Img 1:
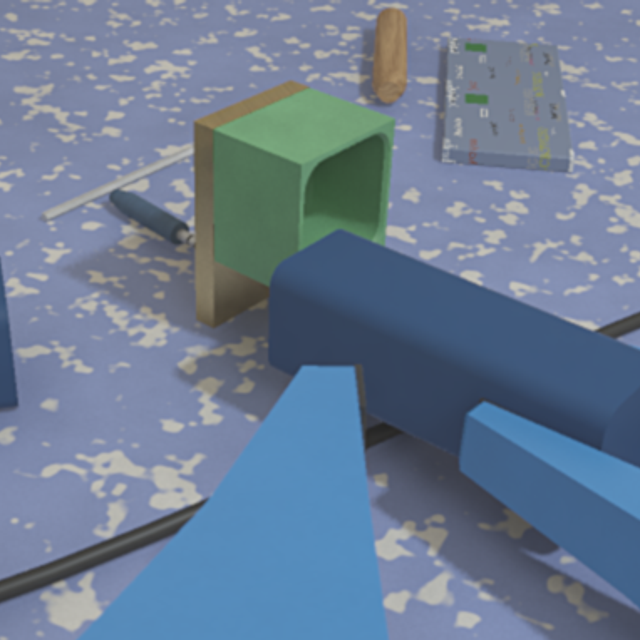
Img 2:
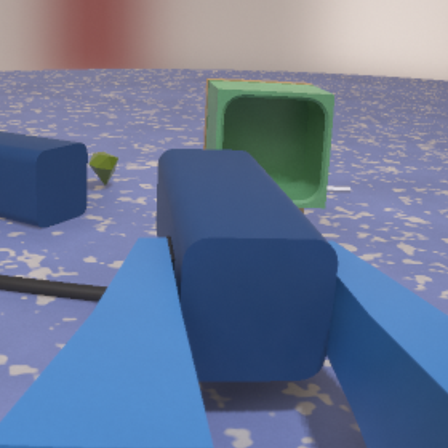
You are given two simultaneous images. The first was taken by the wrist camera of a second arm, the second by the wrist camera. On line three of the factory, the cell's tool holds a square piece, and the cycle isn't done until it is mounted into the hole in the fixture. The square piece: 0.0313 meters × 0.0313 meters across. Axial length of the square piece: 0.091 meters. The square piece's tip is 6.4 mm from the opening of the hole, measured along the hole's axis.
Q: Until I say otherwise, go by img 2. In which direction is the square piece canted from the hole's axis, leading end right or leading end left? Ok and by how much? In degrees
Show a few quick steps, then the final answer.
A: Leading end at [205, 197]
50 mm back along its center line: [228, 246]
If it were straight, that would be at [224, 247]
The difference has a component of 3.7 px right
At about 3.9 px/mm, that's 3.7 / 3.9 = 0.9 mm
Its rear end leans asin(0.9 / 50) = 1° that way, so its leading end points left
Answer: 1 deg left
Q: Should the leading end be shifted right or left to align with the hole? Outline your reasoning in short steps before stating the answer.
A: Leading end at [205, 197], hole at [273, 150]
Gap along the axis ≈ 6.4 mm
Pushed straight in, it lands at [203, 192]
Its miss has a component of 68.6 px left
Scale that way ≈ 3.01 px/mm
Offset = 68.6 / 3.01 = 22.8 mm
Answer: Right
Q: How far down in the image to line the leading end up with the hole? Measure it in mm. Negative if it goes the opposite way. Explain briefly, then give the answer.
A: Leading end at [205, 197], hole at [273, 150]
Gap along the axis ≈ 6.4 mm
Pushed straight in, it lands at [203, 192]
Its miss has a component of 43.2 px down in the image
Scale that way ≈ 2.98 px/mm
Offset = 43.2 / 2.98 = 14.5 mm
Answer: -14.5
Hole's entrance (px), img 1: [346, 208]
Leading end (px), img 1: [308, 298]
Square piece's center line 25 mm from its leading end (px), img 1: [387, 333]
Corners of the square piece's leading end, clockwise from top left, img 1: [269, 268], [348, 222], [342, 325], [267, 374]
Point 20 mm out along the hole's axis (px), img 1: [407, 234]
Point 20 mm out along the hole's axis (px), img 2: [286, 162]
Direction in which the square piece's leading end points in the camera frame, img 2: [-0.01, -0.33, 0.94]
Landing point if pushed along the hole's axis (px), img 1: [289, 289]
